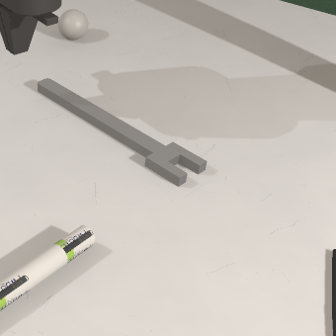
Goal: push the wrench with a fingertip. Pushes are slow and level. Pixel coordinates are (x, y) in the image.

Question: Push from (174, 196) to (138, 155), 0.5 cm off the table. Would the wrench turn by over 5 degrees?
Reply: No
